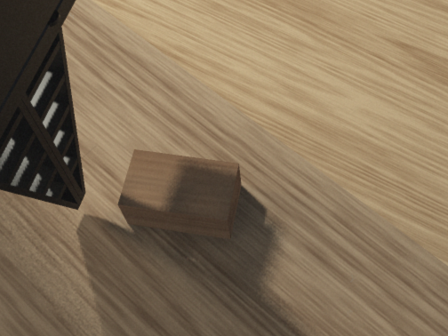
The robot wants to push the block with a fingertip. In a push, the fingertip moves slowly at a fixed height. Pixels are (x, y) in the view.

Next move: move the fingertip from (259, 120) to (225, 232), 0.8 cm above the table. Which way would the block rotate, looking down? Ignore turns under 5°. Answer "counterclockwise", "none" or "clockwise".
clockwise
